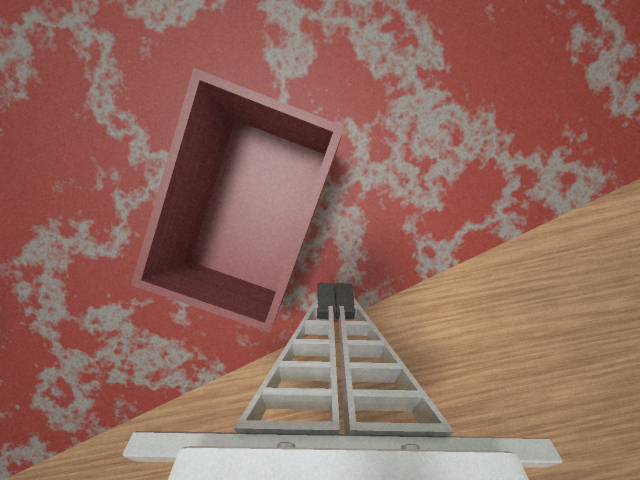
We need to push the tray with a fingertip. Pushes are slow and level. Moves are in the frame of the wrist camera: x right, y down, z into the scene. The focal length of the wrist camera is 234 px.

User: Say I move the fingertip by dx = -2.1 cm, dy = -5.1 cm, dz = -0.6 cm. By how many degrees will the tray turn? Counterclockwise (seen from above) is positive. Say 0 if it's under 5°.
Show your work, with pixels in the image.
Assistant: The push goes from [334, 286] to [293, 190].
In the image, it goes mostly up.
The center of mass is at [251, 209]. Projected to the push's height, it's at [241, 208].
The push's line passes right of the center of mass.
Pushing up, right of the center of mass, turns it counterclockwise.
Answer: 15

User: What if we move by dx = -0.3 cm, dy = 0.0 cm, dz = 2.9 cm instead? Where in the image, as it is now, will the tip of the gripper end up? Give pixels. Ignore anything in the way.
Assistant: [326, 278]

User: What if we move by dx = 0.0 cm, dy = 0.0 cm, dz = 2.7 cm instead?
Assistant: [331, 278]
